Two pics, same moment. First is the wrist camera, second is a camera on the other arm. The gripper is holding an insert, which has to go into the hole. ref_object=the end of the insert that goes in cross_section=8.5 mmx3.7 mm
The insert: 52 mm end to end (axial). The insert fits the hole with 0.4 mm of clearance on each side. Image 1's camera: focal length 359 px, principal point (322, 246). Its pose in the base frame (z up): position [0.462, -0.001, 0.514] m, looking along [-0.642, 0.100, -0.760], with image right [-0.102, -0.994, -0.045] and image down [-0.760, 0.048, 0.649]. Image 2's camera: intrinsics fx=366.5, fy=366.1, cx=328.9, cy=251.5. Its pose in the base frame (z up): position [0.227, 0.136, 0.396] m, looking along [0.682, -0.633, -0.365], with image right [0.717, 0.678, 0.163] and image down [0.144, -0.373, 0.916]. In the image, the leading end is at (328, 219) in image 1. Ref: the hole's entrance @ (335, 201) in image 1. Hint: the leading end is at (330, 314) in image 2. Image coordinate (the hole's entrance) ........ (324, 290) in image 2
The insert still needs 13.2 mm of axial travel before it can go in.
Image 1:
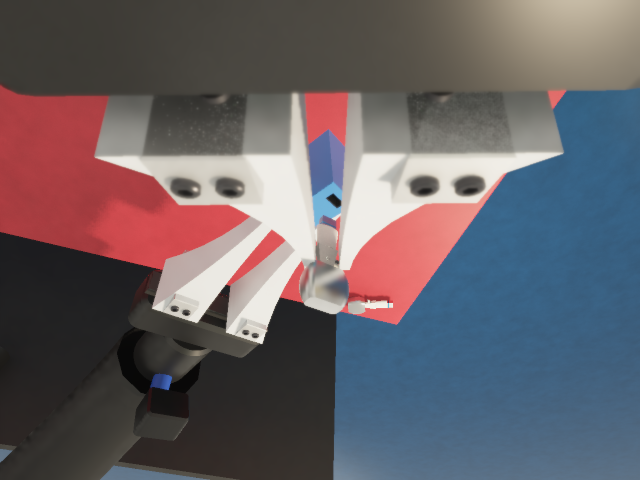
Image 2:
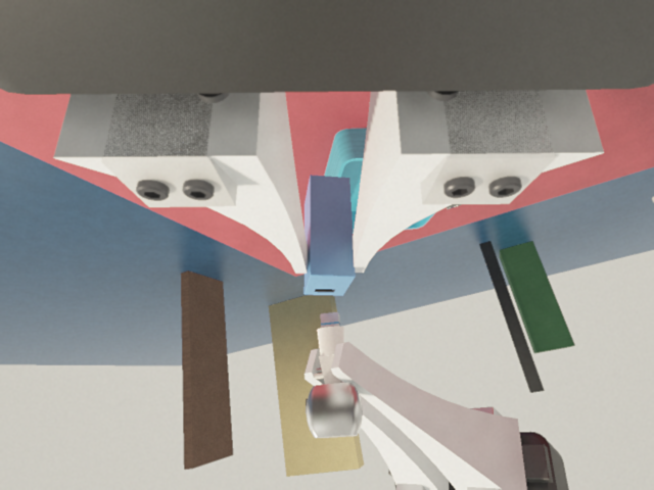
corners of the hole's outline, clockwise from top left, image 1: (326, 198), (333, 194), (343, 203), (337, 207)
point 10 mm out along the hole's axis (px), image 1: (336, 213)
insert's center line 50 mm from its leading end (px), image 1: (323, 301)
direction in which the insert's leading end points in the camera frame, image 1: [0.05, -0.78, 0.63]
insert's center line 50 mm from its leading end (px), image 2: (335, 430)
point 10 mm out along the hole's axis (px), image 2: (325, 310)
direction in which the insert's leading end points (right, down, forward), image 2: [-0.04, -0.87, 0.50]
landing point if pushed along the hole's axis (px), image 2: (329, 287)
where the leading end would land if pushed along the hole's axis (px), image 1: (327, 203)
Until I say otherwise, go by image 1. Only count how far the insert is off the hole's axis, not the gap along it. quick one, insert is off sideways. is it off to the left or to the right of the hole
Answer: to the left
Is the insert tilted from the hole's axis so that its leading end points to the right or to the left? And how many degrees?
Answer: right, 5°
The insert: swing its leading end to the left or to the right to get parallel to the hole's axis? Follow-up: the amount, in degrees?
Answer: left, 5°
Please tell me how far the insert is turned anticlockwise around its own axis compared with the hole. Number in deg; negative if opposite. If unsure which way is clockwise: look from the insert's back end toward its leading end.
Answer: +19
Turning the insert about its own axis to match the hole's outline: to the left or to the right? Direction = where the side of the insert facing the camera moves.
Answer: right
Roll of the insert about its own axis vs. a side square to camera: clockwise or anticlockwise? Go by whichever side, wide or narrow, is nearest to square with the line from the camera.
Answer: clockwise
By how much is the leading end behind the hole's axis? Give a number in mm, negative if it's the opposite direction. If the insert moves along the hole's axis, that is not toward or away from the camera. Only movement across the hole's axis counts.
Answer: +1.3
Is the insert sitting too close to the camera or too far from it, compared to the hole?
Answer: Too far
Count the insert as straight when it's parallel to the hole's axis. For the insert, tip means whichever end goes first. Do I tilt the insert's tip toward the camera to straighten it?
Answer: No.
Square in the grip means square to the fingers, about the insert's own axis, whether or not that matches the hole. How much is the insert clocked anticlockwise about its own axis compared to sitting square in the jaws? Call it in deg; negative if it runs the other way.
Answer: -32
